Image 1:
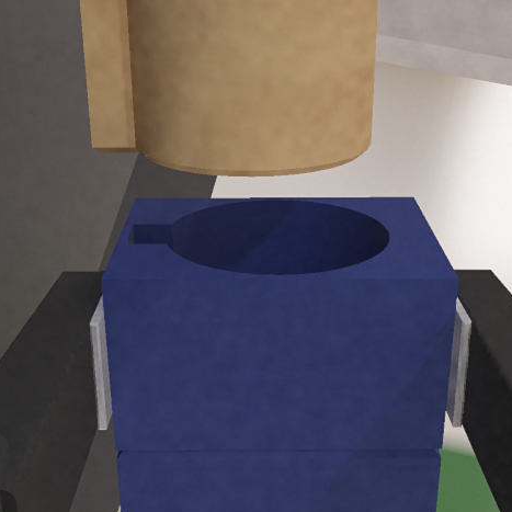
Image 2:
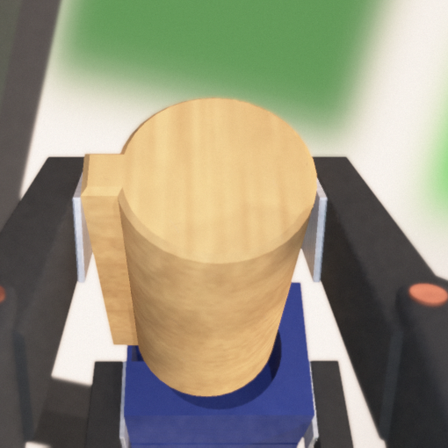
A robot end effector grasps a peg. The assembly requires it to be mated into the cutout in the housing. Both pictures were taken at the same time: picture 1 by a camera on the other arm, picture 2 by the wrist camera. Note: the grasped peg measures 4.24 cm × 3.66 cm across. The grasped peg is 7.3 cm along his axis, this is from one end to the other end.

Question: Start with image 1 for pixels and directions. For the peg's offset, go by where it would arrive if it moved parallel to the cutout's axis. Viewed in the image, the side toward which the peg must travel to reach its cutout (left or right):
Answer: Right

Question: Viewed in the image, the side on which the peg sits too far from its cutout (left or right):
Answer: Left

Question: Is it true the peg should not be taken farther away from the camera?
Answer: No

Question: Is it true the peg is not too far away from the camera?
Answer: Yes

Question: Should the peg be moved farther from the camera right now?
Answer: Yes
